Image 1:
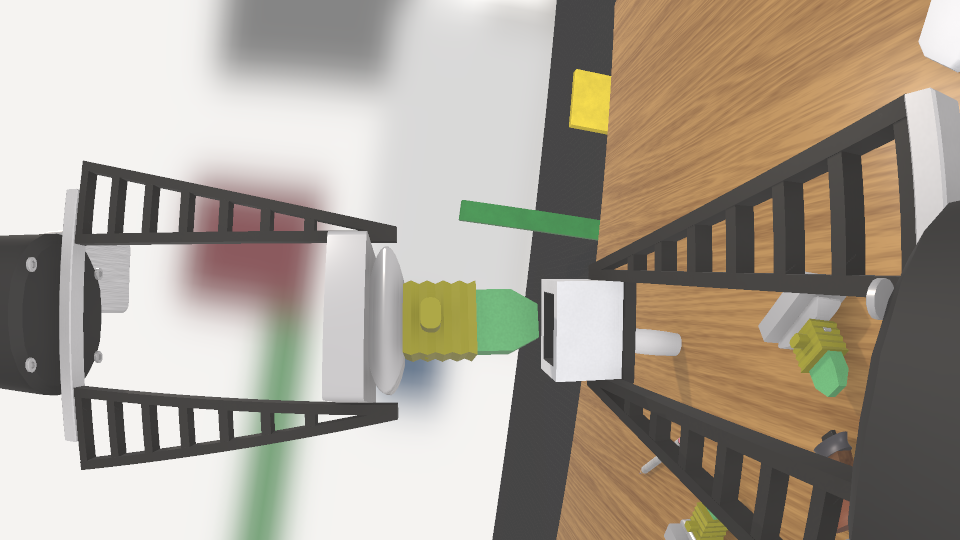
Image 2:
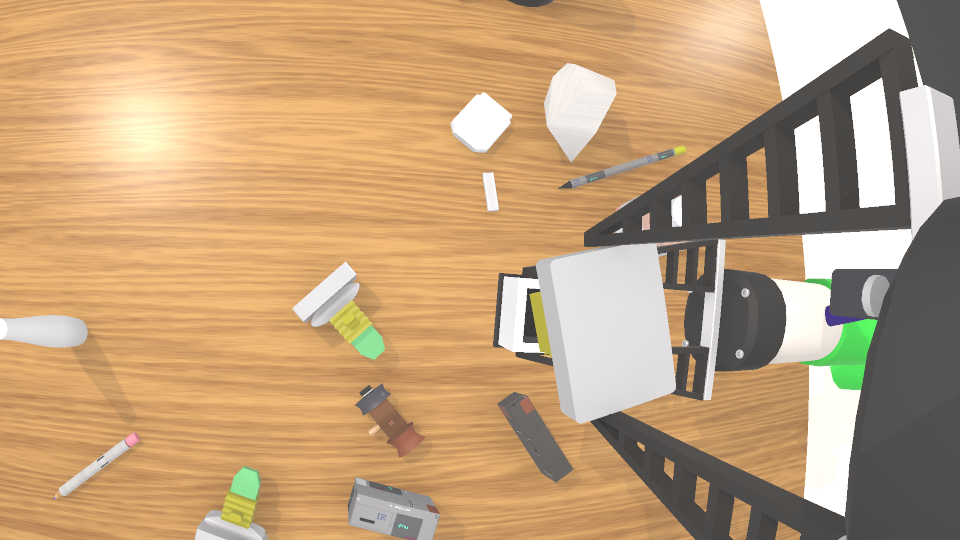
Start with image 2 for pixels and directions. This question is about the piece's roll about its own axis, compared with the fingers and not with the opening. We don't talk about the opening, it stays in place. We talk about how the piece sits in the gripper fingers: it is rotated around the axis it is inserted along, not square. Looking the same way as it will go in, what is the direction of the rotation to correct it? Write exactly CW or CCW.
CW

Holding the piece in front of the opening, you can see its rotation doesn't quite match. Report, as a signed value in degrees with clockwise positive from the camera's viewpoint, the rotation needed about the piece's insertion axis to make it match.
+16 degrees

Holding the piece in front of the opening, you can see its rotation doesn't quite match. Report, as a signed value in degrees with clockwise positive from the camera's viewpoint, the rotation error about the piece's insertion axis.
-16 degrees

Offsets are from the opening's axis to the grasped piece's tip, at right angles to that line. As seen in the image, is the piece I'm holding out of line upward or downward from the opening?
upward

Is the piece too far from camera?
No

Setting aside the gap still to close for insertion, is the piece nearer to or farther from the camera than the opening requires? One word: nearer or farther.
nearer

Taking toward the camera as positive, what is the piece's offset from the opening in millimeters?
1 mm
